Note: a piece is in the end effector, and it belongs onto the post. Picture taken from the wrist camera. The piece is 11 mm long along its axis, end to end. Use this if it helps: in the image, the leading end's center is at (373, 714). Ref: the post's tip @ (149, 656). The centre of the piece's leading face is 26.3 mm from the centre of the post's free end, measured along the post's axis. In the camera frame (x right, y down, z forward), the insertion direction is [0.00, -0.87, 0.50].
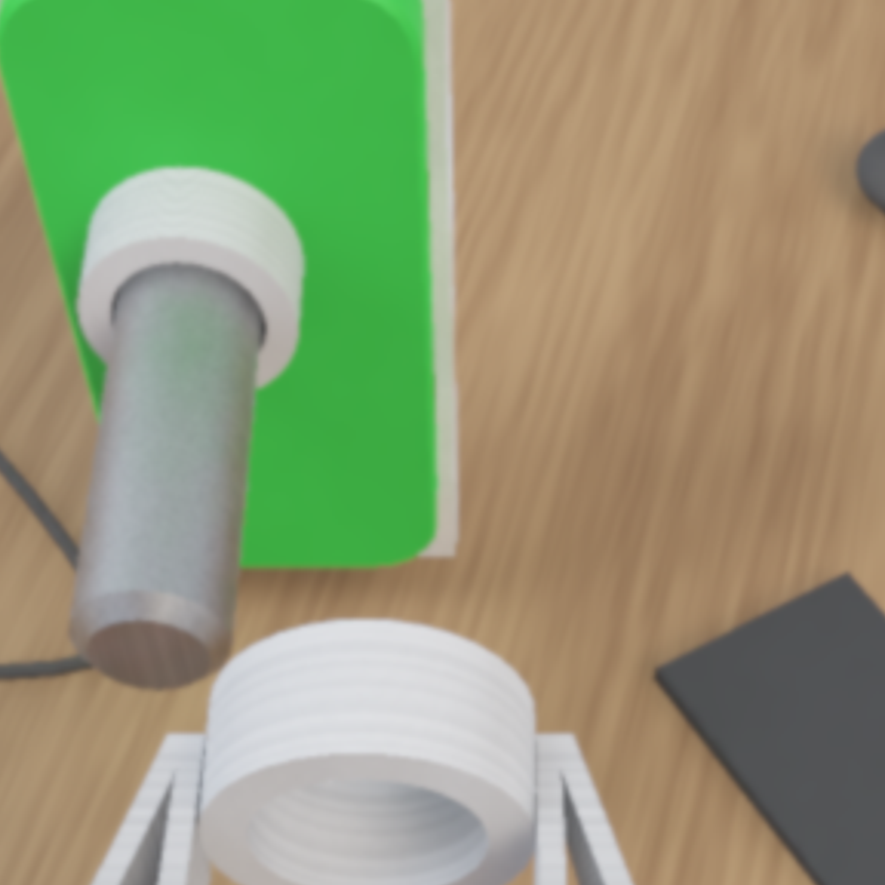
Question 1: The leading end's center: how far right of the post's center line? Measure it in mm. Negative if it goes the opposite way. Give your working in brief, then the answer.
Leading end at (373, 714), post at (149, 656)
Gap along the axis ≈ 26.3 mm
Pushed straight on, it lands at (382, 451)
Its miss has a component of 214.6 px right
Scale that way ≈ 11.05 px/mm
Offset = 214.6 / 11.05 = 19.4 mm
So: 19.4
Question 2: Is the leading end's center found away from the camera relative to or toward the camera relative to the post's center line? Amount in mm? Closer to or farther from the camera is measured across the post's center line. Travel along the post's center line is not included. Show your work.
Leading end at (373, 714), post at (149, 656)
Gap along the axis ≈ 26.3 mm
Pushed straight on, it lands at (382, 451)
Its miss has a component of 226.3 px toward the camera
Scale that way ≈ 6.8 px/mm
Offset = 226.3 / 6.8 = 33.3 mm
So: toward, 33.3 mm
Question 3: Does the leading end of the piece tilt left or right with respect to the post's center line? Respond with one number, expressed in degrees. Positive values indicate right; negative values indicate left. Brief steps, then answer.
Leading end at (373, 714)
10 mm back along its center line: (368, 828)
If it were straight, that would be at (368, 828)
The difference has a component of 0.0 px right
At about 13.69 px/mm, that's 0.0 / 13.69 = 0.0 mm
Its back end leans asin(0.0 / 10) = 0° that way
So: 0
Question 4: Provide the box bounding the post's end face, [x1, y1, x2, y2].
[86, 620, 210, 690]
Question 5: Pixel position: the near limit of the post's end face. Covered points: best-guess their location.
(148, 620)
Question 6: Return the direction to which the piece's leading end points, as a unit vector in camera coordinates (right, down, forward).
[0.00, -0.87, 0.50]
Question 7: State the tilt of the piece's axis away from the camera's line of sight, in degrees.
57°
